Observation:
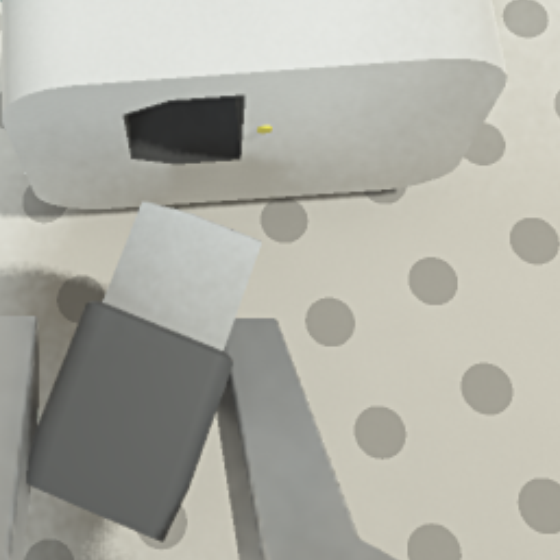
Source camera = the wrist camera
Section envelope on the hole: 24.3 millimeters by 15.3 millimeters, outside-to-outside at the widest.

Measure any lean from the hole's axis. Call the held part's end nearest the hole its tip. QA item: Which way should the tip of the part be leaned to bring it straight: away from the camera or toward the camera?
The tip should be leaned 4° away from the camera.

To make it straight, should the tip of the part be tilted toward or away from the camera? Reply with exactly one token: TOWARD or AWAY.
AWAY

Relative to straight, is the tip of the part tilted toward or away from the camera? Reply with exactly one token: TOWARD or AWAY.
TOWARD

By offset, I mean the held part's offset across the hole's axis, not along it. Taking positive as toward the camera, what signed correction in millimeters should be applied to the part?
-1.6 mm

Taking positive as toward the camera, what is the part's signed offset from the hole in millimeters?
+1.6 mm

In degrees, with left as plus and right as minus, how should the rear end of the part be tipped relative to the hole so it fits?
-25°

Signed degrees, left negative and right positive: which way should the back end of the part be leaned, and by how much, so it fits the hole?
+25°
